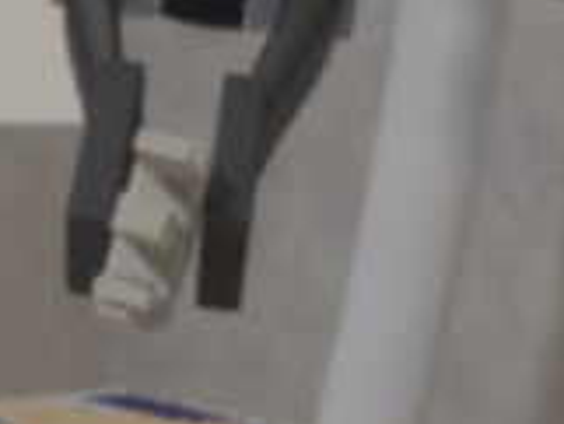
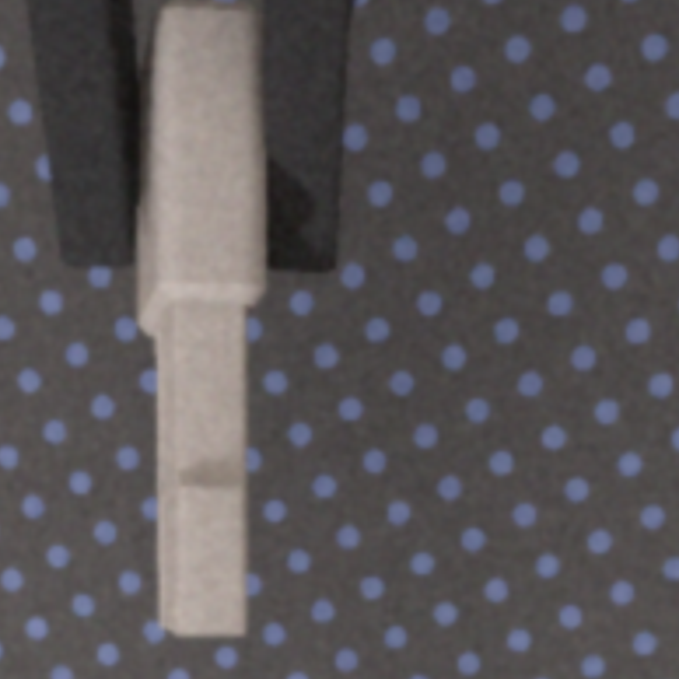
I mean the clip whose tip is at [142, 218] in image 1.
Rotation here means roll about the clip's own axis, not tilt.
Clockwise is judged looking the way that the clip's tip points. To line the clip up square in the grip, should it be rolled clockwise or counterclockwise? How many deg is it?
9° clockwise
